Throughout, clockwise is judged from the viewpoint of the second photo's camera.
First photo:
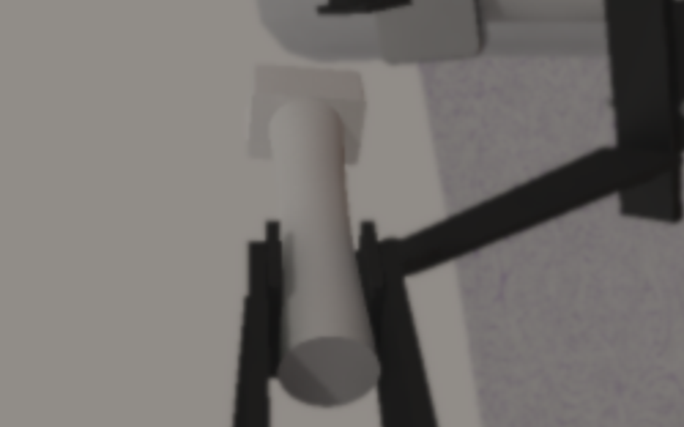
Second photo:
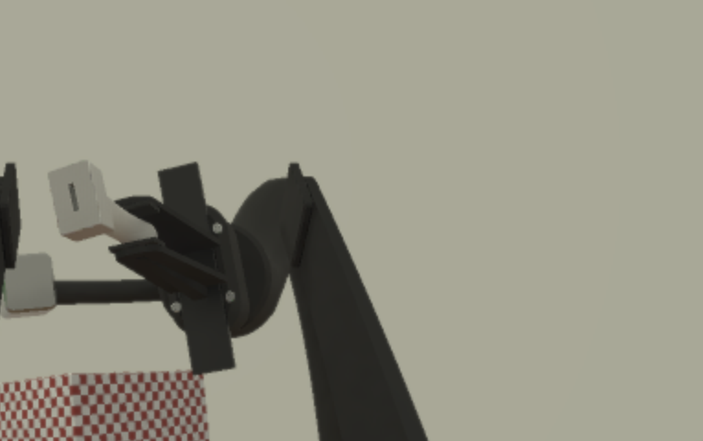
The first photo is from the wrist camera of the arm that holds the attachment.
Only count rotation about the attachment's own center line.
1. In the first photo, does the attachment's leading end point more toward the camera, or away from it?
away

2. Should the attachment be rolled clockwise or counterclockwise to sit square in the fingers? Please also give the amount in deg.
clockwise, 4°
